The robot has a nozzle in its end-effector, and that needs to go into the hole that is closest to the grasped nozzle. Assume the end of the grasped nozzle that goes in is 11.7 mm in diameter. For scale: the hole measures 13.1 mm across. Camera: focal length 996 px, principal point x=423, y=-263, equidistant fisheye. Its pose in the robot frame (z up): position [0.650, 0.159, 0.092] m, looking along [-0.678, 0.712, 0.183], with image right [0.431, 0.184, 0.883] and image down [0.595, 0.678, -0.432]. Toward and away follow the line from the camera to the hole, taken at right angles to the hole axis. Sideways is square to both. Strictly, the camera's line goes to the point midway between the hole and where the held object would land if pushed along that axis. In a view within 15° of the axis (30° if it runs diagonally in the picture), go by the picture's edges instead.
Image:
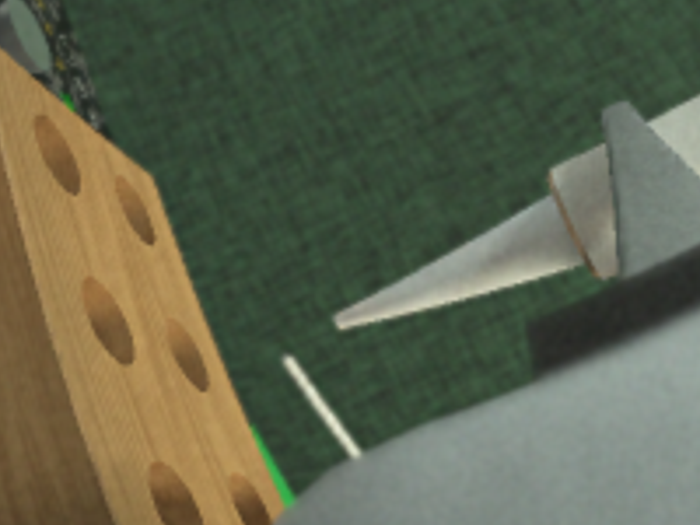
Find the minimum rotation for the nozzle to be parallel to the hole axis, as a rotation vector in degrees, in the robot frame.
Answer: [-8, -7, 0]
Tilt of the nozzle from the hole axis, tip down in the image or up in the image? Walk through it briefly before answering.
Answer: Tip at x=337, y=321
30 mm back along its center line: x=521, y=249
If it were straight, that would be at x=515, y=233
The difference has a component of 16.4 px down in the image
At about 6.52 px/mm, that's 16.4 / 6.52 = 2.5 mm
Its rear end leans asin(2.5 / 30) = 5° that way, so its tip points up in the image
=> Up
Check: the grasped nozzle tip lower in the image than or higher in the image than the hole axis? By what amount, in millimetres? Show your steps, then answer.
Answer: Tip at x=337, y=321, hole at x=187, y=354
Gap along the axis ≈ 23.6 mm
Pushed straight in, it lands at x=201, y=381
Its miss has a component of 29.7 px down in the image
Scale that way ≈ 6.35 px/mm
Offset = 29.7 / 6.35 = 4.7 mm
=> Lower, 4.7 mm
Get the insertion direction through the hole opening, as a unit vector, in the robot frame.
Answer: [0.00, 0.00, -1.00]
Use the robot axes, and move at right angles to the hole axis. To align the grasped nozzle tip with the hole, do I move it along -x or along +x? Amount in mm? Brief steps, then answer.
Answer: Move down in the image ≈ -4.7 mm, along [0.96, 0.29, 0.00]
Move farther from the camera ≈ -0.5 mm, along [-0.29, 0.96, 0.00]
x: -4.7 × 0.96 + -0.5 × -0.29 = -4.4 mm
=> -x, 4.4 mm
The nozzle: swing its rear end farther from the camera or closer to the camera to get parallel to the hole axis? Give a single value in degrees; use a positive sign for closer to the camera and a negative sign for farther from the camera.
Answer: -10
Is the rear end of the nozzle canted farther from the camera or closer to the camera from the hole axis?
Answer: Closer
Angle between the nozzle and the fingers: 90°
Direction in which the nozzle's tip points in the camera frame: [-0.90, 0.44, 0.01]
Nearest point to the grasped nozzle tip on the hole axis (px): x=323, y=295
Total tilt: 11°
